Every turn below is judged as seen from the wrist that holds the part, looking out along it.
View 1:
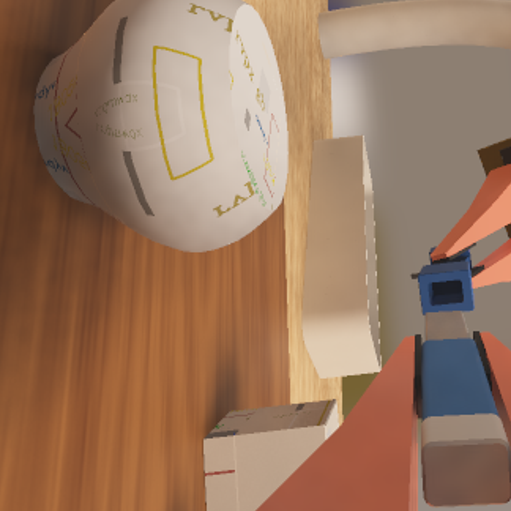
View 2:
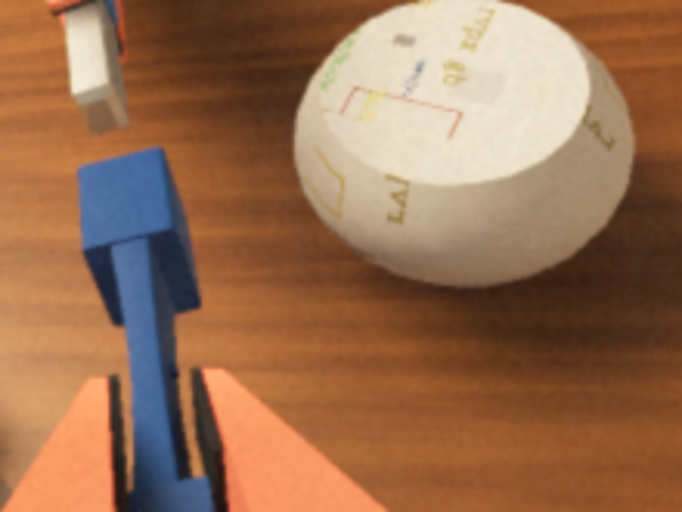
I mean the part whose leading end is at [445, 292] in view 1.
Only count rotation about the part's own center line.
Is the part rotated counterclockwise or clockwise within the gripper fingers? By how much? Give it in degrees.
counterclockwise, 12°

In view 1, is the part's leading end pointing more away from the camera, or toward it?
toward
